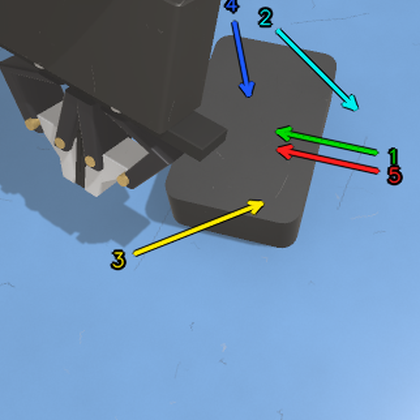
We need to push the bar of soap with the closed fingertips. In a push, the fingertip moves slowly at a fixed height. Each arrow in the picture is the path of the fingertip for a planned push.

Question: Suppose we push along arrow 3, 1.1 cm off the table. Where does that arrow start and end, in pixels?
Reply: From [135, 253] to [261, 203]

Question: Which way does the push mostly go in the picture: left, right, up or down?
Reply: right

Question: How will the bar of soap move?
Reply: It slides, and turns counterclockwise by about 20° (seen from above).
